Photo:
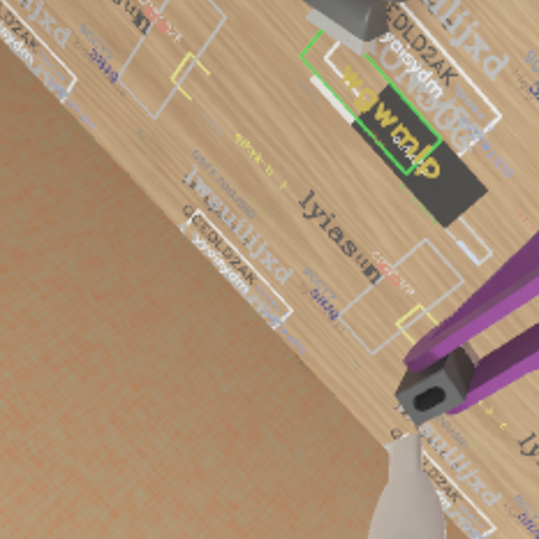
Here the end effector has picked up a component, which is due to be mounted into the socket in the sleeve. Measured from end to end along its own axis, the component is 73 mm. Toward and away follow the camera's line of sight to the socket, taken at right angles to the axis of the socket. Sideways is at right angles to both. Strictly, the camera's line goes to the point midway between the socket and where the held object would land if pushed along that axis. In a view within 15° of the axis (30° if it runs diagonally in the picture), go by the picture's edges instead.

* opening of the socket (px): (429, 399)
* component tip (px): (406, 443)
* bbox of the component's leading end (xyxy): [390, 433, 422, 453]
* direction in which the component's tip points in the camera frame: [-0.01, -0.25, 0.97]
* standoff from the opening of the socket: 1.0 mm
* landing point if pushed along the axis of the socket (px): (407, 441)

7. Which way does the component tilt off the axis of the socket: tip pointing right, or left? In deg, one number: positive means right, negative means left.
-9

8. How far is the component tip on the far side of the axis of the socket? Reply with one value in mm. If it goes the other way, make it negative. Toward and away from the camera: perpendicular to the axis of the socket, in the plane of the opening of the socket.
12.2

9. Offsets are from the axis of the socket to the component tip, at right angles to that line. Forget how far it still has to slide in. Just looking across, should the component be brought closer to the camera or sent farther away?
closer

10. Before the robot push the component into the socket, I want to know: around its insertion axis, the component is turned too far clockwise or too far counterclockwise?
Too far clockwise

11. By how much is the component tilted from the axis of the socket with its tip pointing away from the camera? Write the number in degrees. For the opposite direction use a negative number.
10

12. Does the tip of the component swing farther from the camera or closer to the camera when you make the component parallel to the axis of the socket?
closer
